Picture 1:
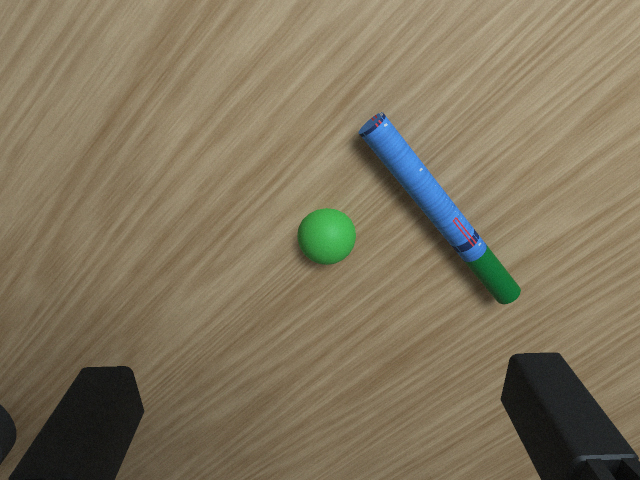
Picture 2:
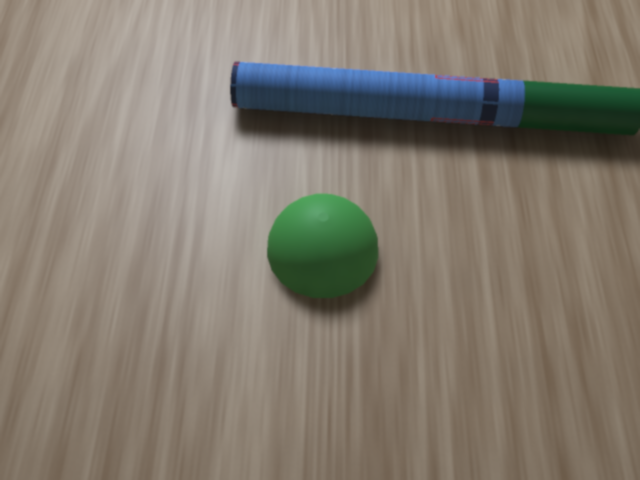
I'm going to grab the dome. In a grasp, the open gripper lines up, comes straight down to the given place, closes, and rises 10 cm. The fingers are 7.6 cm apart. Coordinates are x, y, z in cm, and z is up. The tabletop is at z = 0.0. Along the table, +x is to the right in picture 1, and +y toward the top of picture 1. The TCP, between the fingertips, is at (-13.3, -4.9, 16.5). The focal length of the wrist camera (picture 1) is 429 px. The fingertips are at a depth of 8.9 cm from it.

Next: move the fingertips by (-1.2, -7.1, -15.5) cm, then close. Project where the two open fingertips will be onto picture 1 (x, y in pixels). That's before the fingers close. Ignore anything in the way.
(233, 282) and (359, 278)

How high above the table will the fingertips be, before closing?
1.0 cm

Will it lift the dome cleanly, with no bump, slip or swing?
No.

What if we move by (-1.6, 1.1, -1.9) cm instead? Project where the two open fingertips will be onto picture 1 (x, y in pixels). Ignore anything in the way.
(93, 294) and (414, 284)

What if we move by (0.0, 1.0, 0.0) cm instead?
(130, 352) and (513, 339)
